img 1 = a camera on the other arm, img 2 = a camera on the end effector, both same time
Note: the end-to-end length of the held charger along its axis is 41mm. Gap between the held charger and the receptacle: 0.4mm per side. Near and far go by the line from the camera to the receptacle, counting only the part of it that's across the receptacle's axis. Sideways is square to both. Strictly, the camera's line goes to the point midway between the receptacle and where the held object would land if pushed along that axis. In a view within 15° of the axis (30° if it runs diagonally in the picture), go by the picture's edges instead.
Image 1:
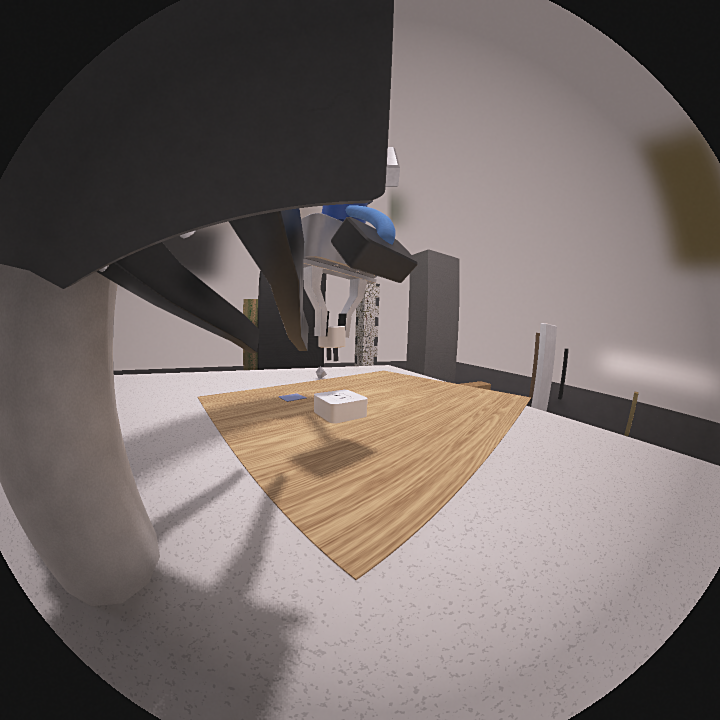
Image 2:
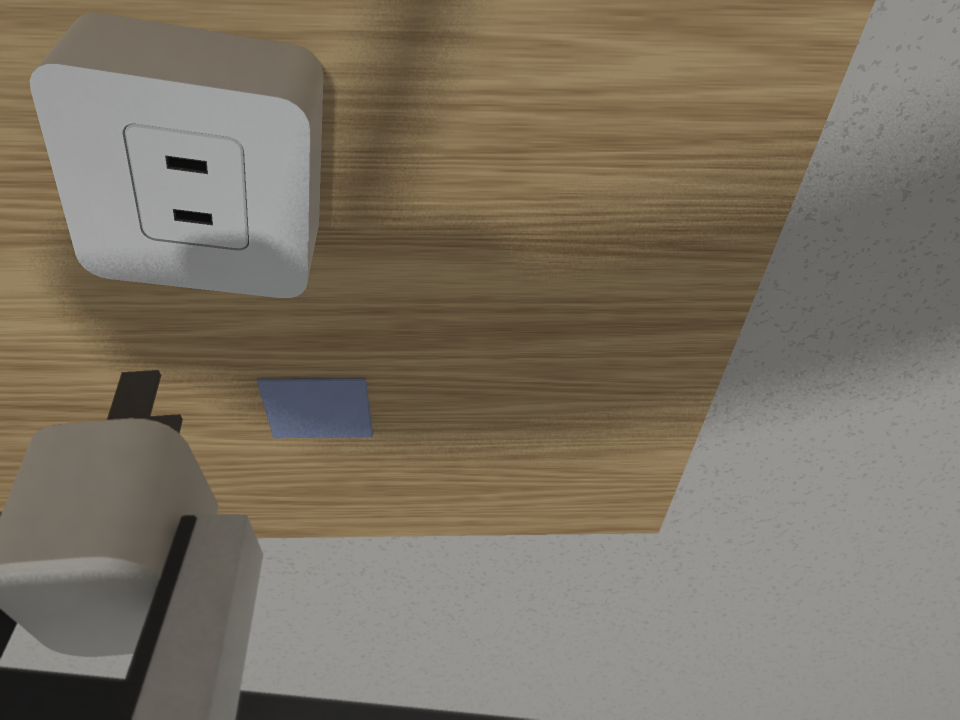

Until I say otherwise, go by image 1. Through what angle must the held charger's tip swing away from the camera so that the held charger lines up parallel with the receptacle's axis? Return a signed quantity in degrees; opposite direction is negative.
-1

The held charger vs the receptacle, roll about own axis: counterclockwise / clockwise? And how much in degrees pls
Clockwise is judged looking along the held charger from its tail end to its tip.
Counterclockwise, 10°

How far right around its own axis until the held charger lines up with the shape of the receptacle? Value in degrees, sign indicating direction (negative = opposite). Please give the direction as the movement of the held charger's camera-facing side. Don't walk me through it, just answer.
-10

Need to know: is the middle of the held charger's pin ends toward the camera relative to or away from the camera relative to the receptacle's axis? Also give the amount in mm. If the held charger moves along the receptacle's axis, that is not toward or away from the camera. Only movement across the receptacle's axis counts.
Away, 12.9 mm

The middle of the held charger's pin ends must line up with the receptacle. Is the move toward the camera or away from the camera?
Toward

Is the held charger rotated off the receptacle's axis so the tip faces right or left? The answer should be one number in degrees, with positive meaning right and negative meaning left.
3

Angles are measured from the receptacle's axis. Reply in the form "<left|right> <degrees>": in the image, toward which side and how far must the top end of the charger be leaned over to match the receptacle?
right 3
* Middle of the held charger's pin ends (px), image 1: (332, 360)
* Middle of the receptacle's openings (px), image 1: (339, 396)
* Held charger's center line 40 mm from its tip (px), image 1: (331, 327)
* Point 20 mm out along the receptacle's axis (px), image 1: (340, 380)
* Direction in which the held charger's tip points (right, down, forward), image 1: [0.02, 0.98, 0.17]
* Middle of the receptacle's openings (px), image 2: (190, 191)
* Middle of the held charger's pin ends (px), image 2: (154, 395)
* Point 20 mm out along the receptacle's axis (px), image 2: (164, 253)
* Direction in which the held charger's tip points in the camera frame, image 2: [-0.09, -0.74, 0.66]
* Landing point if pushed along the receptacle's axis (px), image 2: (204, 253)
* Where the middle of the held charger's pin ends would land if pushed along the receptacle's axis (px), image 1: (332, 393)

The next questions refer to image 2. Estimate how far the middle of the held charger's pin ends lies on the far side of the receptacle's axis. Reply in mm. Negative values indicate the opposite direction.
14.4

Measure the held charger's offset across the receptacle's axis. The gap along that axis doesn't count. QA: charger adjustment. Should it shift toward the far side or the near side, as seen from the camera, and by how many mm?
Near side, 14.4 mm

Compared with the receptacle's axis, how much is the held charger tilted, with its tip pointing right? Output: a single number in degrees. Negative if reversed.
-3
